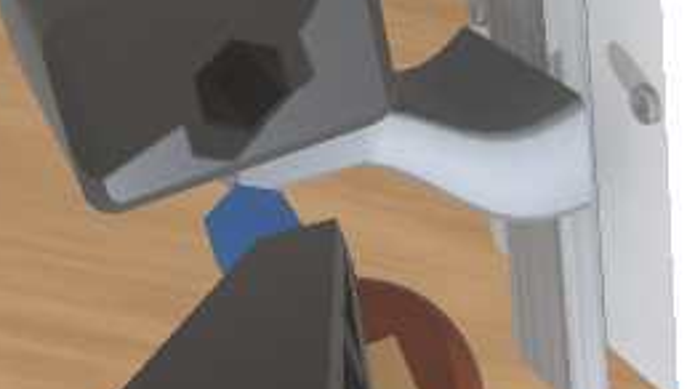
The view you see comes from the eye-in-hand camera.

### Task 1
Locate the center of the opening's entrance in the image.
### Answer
(243, 86)
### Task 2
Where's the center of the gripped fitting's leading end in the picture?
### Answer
(246, 223)
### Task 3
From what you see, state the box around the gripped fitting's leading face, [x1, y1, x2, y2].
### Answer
[205, 184, 287, 260]
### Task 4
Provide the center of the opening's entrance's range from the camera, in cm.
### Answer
14.8 cm
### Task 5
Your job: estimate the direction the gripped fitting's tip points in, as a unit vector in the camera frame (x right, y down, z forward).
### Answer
[-0.29, -0.29, 0.91]
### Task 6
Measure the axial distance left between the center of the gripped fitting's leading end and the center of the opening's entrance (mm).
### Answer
11.3
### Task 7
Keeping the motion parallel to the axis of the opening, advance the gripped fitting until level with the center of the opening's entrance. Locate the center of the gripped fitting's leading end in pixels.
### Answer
(215, 179)
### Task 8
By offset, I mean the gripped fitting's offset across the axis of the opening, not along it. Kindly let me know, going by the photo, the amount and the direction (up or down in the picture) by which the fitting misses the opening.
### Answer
Down, 10.1 mm
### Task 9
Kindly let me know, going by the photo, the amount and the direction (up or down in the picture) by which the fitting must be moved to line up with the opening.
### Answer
Up, 10.1 mm
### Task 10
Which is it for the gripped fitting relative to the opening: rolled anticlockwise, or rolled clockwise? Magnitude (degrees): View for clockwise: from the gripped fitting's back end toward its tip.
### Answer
2° anticlockwise
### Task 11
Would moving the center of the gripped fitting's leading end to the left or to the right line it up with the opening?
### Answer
Right
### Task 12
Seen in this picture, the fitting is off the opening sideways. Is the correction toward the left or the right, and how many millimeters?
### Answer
Toward the right, 3.2 mm
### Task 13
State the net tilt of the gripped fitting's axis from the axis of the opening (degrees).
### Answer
4
